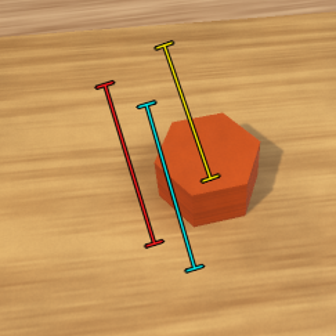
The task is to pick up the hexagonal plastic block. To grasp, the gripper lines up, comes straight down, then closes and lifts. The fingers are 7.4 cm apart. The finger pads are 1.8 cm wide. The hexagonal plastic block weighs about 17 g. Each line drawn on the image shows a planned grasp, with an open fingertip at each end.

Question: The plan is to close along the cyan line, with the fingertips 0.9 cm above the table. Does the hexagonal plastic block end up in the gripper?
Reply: Yes.
